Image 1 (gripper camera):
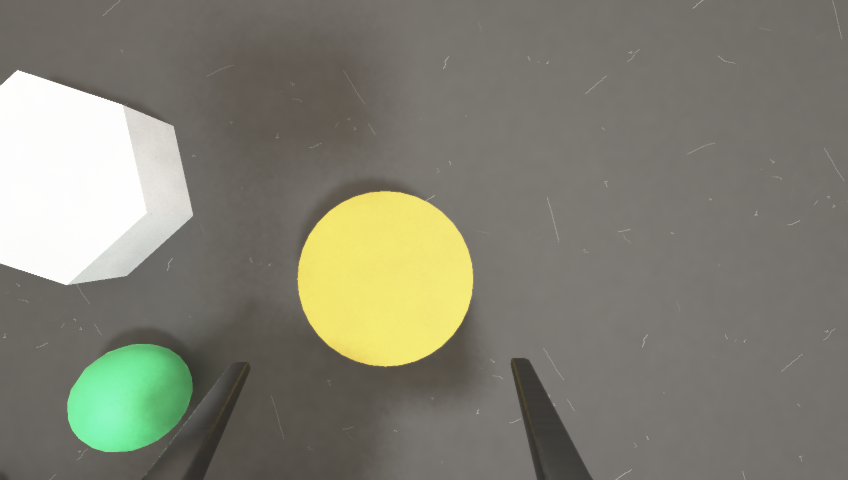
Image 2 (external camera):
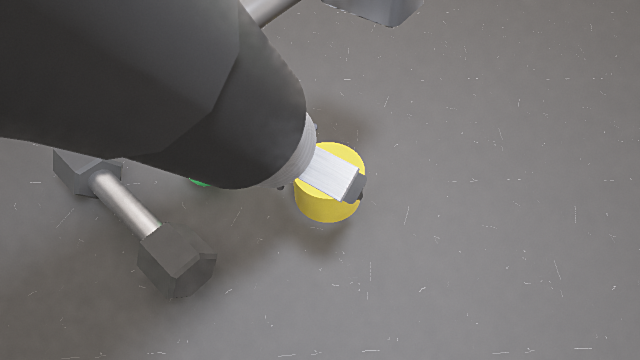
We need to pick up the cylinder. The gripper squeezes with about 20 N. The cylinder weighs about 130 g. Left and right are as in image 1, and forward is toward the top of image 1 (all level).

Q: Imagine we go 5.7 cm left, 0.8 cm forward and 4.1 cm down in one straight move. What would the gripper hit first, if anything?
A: The cylinder
